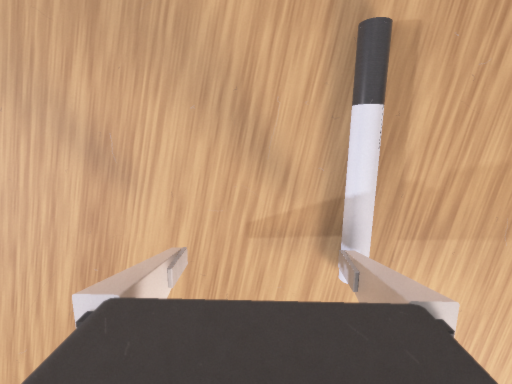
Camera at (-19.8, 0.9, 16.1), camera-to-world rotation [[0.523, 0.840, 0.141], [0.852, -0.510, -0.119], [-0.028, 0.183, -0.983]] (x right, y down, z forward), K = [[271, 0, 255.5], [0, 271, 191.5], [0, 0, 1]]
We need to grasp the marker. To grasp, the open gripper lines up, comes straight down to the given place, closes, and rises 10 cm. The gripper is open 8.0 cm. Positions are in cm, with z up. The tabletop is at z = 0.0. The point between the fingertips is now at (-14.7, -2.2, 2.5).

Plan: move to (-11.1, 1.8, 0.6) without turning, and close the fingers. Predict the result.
It's held firmly, and lifts cleanly.

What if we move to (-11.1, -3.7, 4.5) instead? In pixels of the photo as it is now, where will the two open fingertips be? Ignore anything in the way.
(193, 346) and (358, 351)
